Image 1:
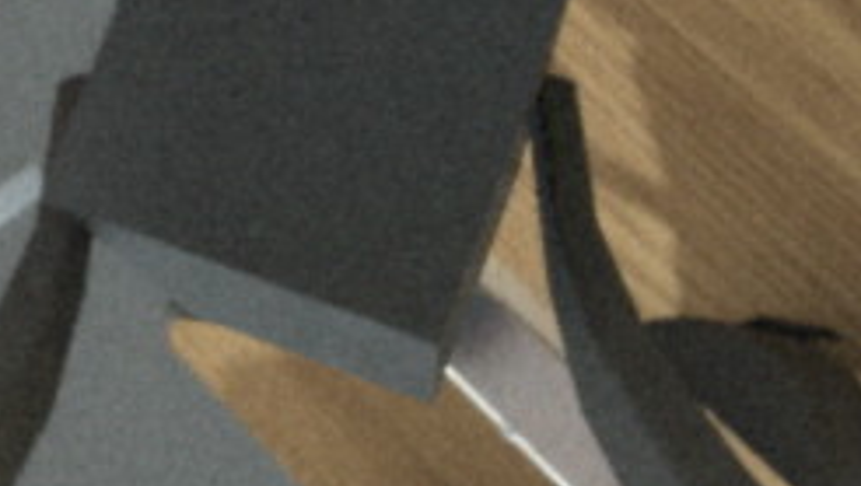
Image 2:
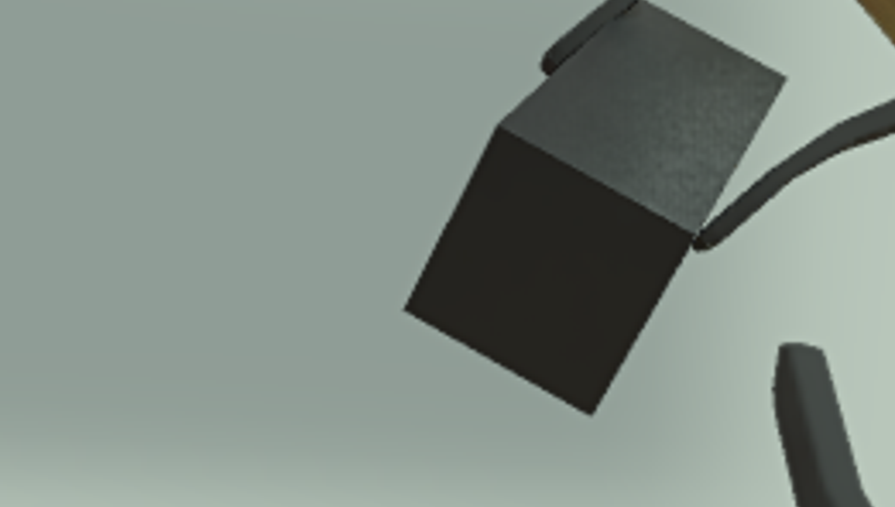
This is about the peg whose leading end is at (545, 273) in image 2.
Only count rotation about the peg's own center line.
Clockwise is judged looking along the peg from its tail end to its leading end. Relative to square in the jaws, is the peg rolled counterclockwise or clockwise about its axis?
Clockwise
